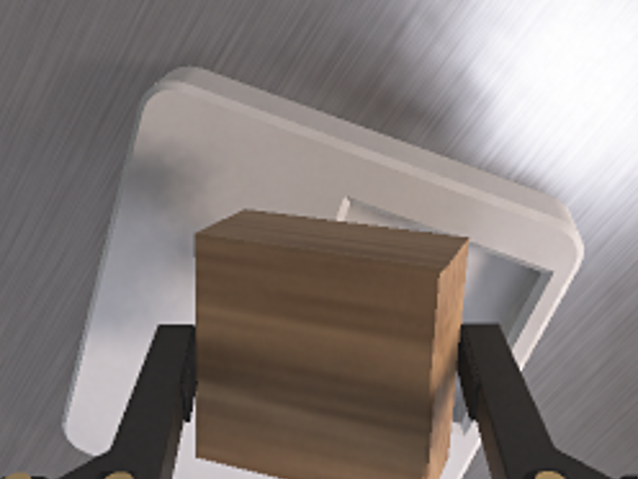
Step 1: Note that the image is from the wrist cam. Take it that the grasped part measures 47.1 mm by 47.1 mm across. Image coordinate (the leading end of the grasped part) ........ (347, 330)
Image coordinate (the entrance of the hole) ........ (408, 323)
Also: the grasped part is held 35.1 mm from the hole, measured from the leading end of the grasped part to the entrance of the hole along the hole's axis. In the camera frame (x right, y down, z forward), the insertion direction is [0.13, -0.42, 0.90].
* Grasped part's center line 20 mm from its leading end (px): (313, 367)
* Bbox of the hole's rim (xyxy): [286, 205, 543, 429]
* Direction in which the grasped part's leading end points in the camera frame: [0.36, -0.25, 0.90]
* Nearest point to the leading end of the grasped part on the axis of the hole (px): (406, 405)
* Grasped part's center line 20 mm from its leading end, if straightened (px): (338, 385)
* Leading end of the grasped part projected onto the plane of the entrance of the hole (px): (358, 258)

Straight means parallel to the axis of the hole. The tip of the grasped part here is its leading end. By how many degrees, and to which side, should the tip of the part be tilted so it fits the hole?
14° to the left

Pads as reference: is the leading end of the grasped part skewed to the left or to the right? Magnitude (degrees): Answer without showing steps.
Right, 21°

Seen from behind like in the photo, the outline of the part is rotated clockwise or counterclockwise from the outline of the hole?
counterclockwise

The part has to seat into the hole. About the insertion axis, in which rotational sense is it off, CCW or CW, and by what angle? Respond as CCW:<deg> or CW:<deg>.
CCW:19

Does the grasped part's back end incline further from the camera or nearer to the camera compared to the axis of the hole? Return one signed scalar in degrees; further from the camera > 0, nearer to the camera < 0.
-9

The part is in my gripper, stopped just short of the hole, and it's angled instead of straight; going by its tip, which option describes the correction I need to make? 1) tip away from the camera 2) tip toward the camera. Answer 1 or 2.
2

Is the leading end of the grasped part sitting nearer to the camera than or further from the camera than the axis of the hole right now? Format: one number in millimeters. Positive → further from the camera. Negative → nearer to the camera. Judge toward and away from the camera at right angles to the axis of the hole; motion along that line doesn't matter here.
-17
